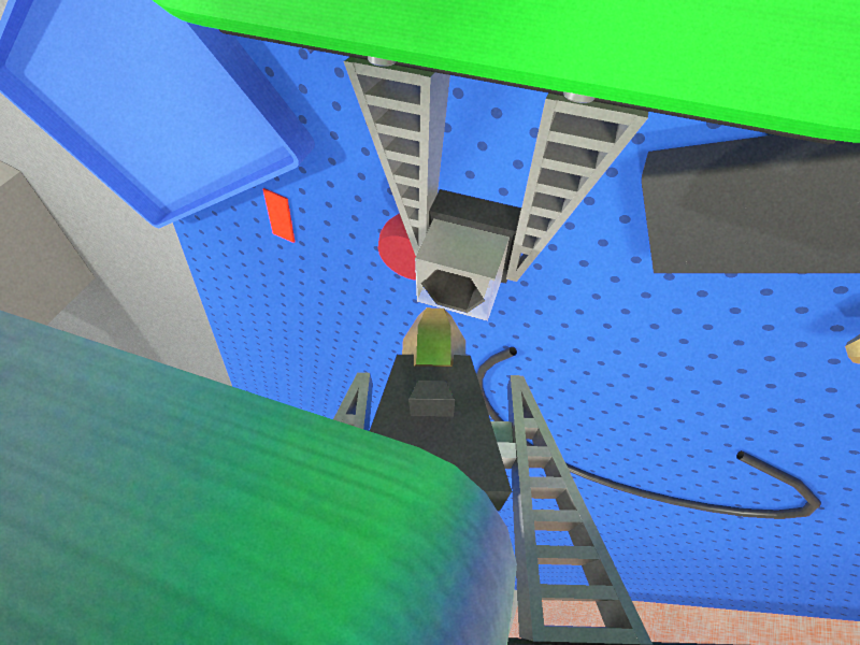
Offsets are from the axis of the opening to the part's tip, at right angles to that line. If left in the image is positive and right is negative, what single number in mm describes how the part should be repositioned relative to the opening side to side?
-1.9 mm
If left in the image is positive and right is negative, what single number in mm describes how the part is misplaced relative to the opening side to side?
+1.9 mm
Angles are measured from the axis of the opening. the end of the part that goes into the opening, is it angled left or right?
left
